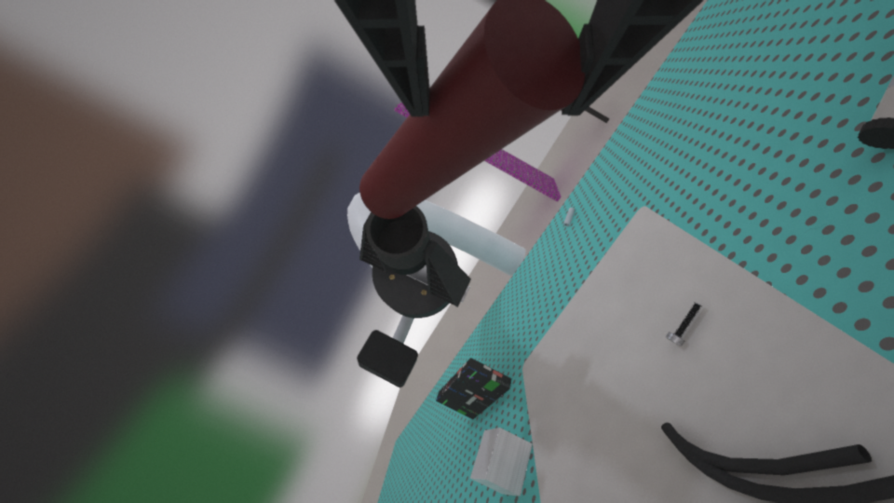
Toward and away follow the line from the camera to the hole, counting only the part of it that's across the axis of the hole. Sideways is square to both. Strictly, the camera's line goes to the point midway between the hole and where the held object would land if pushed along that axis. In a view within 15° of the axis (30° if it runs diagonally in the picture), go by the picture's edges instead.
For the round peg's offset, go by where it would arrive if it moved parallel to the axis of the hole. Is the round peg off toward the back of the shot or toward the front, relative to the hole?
Toward the back
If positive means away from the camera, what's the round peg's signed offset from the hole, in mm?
+10 mm
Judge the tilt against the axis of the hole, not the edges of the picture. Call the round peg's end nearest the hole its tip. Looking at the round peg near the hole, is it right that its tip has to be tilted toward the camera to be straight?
Yes
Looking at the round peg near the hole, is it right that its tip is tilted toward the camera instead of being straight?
No
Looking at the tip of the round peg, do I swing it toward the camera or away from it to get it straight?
Toward
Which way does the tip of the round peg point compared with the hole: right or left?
Left
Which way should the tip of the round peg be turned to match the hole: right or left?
Right
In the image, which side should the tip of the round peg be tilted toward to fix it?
Right
